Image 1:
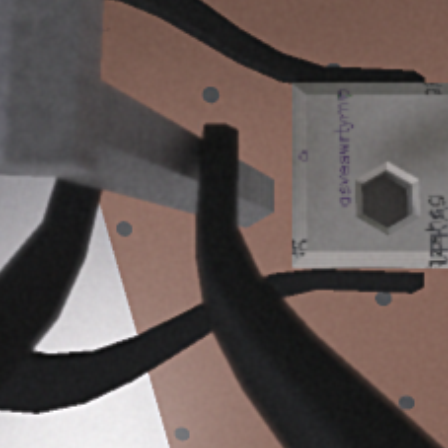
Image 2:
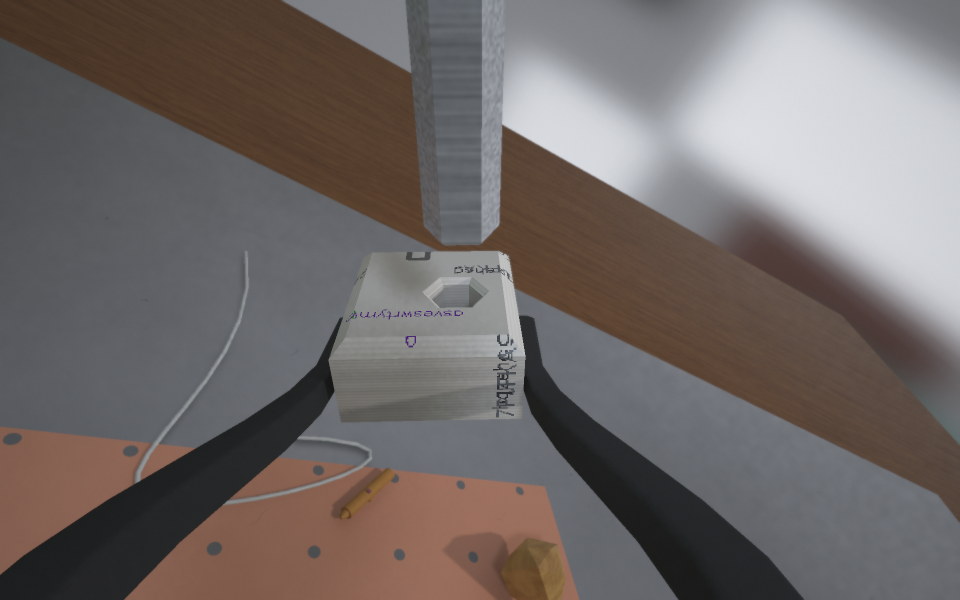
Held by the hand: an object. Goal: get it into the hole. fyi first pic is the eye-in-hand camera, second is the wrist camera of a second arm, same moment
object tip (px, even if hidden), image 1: (247, 196)
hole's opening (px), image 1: (387, 198)
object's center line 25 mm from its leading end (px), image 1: (205, 178)
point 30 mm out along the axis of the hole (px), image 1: (404, 180)
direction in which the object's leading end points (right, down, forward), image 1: [0.19, 0.22, 0.96]
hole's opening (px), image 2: (455, 291)
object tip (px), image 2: (461, 229)
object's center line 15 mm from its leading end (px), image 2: (458, 104)
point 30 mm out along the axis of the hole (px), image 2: (450, 118)
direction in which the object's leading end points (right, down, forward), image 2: [0.00, 0.76, 0.65]
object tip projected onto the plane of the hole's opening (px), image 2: (464, 369)
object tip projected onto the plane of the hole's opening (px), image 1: (256, 207)
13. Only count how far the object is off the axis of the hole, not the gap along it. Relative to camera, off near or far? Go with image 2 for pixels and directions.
Near
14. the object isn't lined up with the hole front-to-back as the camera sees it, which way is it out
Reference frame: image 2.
forward, toward the camera
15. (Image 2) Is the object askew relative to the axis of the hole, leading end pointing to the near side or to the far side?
far side
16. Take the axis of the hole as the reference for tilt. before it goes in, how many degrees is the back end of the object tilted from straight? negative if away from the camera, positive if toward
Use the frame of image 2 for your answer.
+8.0°
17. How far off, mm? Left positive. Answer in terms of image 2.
-1.1 mm
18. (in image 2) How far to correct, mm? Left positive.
1.1 mm
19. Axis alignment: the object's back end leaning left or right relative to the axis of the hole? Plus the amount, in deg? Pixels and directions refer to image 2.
left, 0.4 degrees
